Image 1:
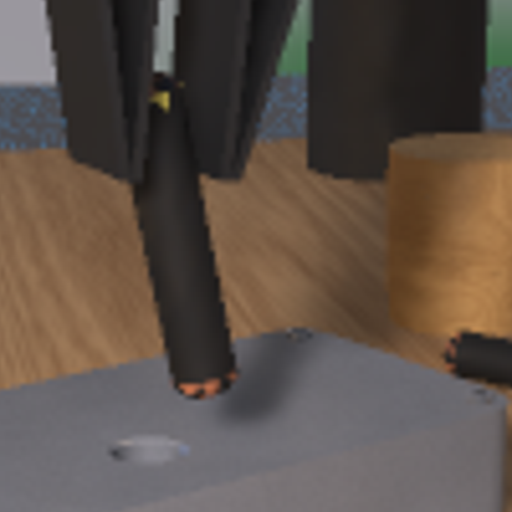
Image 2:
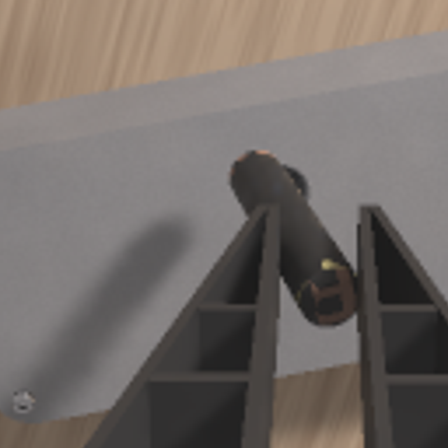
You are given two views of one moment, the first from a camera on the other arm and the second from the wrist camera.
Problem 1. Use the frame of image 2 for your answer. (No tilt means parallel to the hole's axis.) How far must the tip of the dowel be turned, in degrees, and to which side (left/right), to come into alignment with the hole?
11 degrees, right
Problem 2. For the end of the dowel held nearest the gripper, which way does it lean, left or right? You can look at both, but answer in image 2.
right
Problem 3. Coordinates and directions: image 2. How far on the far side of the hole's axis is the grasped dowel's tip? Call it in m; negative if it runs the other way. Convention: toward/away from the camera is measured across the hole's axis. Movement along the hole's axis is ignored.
-0.0098
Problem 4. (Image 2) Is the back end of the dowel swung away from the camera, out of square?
Yes
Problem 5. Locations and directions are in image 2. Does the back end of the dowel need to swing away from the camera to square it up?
No
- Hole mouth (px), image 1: (147, 450)
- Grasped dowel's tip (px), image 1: (207, 388)
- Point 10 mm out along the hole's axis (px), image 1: (146, 384)
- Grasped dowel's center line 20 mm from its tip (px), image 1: (179, 254)
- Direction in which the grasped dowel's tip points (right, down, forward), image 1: [0.19, 0.89, 0.41]
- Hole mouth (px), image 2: (278, 193)
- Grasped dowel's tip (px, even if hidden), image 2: (253, 172)
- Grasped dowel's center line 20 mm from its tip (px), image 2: (285, 223)
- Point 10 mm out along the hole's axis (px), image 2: (282, 217)
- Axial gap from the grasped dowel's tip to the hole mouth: 0.0112 m
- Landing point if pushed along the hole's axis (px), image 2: (250, 147)
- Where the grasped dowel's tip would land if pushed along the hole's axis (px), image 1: (208, 463)
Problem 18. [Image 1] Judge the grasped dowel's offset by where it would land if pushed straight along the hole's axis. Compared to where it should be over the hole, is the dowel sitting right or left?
right
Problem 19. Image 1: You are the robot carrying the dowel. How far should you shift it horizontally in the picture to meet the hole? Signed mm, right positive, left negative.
-8.6 mm
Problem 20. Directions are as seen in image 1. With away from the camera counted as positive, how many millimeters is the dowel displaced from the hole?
-6.1 mm
